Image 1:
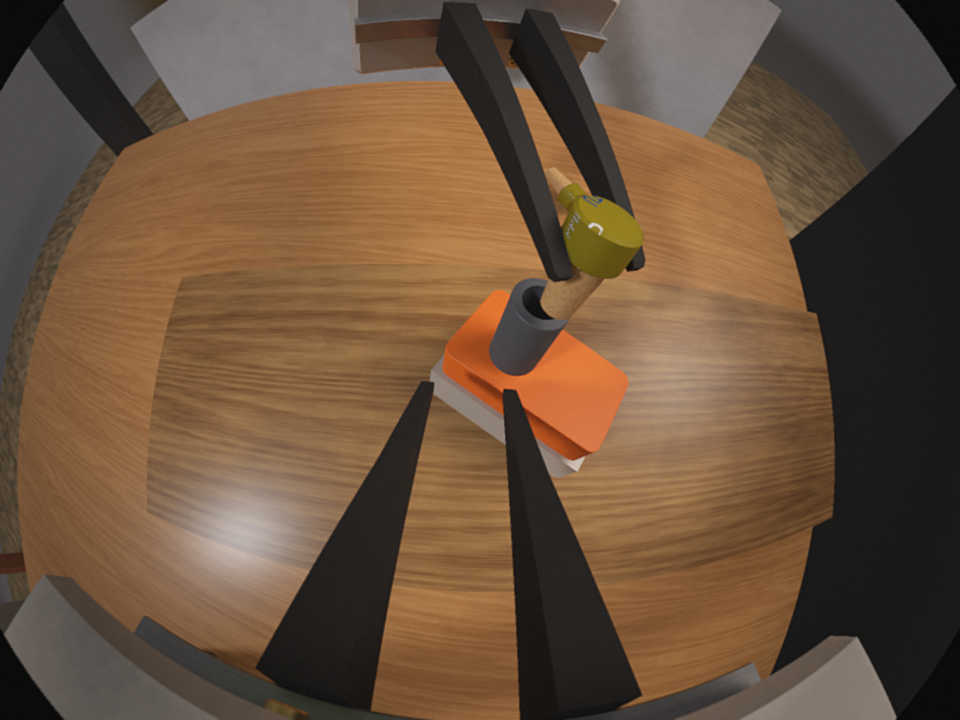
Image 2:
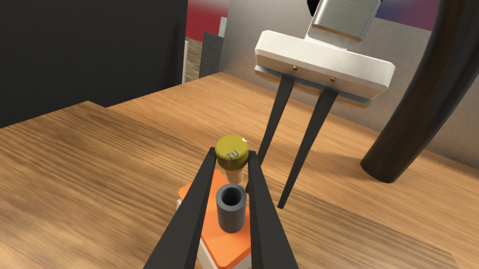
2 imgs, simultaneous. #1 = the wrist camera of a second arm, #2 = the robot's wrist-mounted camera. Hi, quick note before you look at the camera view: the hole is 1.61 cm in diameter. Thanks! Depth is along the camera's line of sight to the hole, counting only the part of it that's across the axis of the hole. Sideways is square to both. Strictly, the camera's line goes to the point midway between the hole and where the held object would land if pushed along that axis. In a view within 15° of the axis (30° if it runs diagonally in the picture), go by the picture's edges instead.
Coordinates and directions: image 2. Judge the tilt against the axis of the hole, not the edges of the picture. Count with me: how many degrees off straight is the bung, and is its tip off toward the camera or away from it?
3 degrees, away from the camera.
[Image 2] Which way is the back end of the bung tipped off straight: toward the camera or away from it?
The back end is tipped toward the camera.
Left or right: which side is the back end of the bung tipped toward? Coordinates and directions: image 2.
Left
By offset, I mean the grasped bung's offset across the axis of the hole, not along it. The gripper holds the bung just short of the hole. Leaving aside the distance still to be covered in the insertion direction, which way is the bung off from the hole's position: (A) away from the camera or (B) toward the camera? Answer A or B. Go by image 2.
A
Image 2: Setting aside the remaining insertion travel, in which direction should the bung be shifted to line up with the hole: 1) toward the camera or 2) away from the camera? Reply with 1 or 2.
1
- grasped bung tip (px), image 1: (557, 305)
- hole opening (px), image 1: (542, 302)
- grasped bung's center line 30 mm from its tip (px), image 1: (598, 239)
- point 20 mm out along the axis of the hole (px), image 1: (561, 267)
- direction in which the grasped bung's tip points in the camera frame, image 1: [-0.23, 0.51, 0.83]
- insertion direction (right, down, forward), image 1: [-0.18, 0.44, 0.88]
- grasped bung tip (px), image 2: (235, 177)
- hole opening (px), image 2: (231, 196)
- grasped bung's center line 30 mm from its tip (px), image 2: (232, 153)
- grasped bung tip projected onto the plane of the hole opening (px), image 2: (235, 185)
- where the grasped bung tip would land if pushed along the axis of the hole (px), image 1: (545, 324)
